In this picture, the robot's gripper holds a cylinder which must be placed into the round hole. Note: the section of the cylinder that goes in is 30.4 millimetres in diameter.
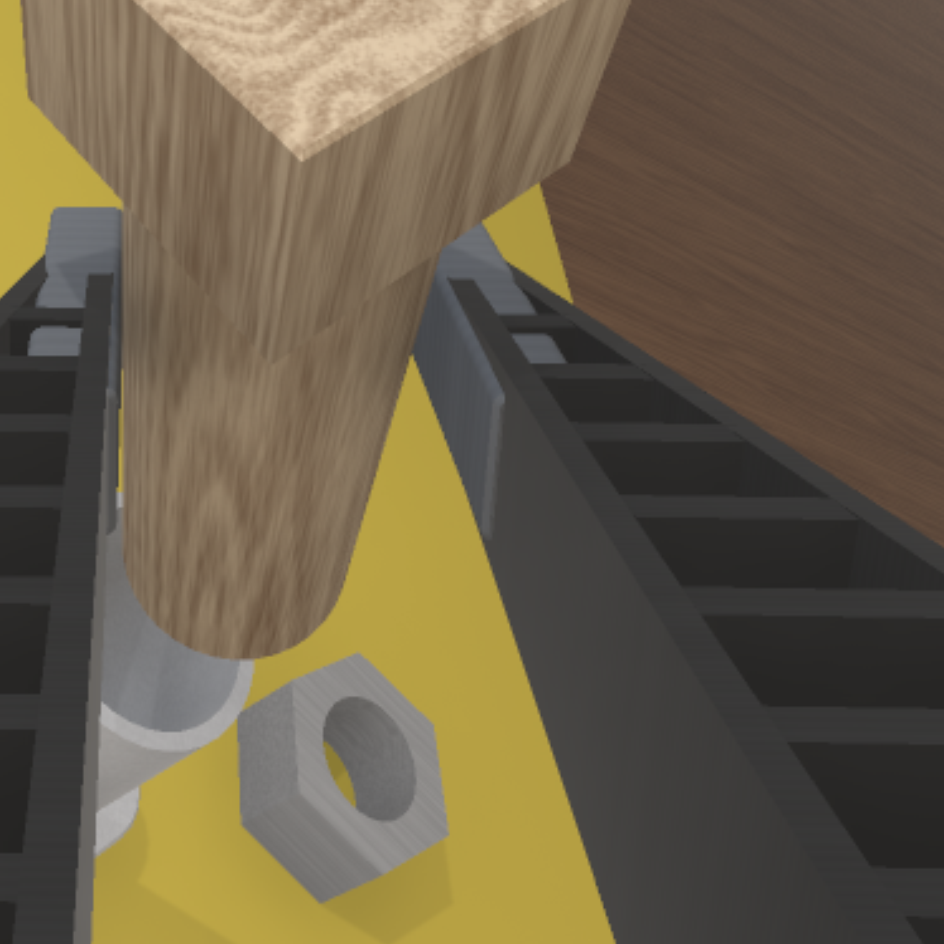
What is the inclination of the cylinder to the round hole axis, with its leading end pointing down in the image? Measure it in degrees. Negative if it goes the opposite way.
17

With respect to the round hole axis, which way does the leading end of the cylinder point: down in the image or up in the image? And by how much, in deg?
Down, 17°

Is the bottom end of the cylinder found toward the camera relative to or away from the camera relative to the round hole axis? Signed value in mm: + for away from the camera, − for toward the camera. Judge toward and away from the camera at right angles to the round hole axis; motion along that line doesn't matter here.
6.0

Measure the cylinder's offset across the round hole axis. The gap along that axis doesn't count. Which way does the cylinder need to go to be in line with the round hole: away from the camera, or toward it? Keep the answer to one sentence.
It needs to go toward the camera.

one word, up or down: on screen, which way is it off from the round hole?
up

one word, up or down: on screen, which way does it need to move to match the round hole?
down

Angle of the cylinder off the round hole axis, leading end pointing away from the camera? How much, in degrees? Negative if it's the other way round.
28

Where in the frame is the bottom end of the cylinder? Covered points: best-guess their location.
[234, 544]

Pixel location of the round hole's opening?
[149, 614]

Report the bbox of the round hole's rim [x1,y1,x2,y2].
[52, 507, 240, 731]

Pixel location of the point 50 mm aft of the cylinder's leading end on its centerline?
[262, 350]

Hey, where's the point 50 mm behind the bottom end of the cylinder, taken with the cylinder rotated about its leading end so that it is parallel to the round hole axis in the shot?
[483, 358]

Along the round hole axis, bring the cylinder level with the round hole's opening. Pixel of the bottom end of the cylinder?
[172, 590]

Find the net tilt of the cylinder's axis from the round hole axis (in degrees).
32°
